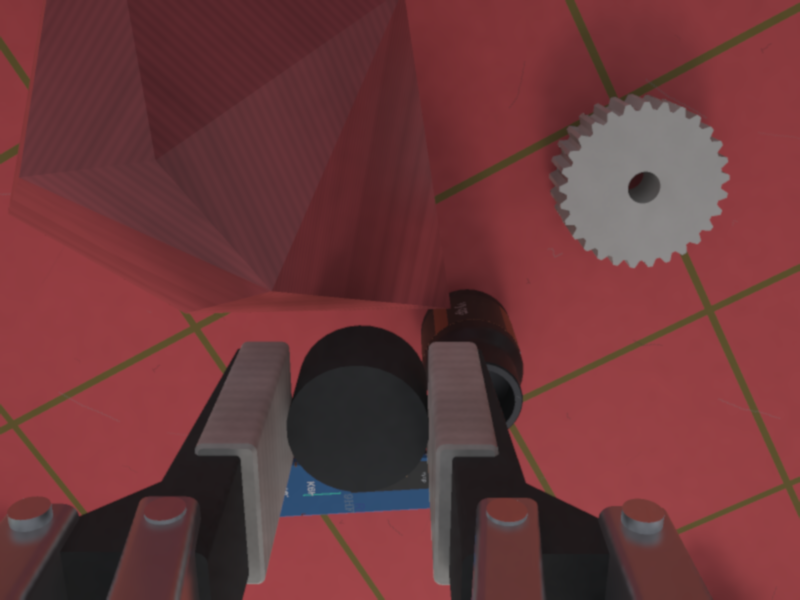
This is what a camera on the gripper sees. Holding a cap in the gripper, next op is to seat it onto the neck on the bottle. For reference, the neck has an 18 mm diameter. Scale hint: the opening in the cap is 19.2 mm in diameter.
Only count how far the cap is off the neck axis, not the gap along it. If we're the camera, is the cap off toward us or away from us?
toward us
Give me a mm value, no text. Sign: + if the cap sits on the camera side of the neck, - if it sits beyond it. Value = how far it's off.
11.8
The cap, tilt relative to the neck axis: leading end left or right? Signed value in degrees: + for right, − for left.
0
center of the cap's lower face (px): [362, 383]
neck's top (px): [479, 402]
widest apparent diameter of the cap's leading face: 128 px
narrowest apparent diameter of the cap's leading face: 114 px
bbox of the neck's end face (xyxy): [434, 362, 523, 440]
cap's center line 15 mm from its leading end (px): [358, 423]
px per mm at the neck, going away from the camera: 4.4
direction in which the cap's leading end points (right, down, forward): [0.01, -0.34, 0.94]
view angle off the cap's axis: 27°
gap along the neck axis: 12.9 mm
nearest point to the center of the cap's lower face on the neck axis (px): [484, 434]
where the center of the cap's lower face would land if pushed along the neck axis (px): [365, 354]
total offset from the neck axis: 25.2 mm
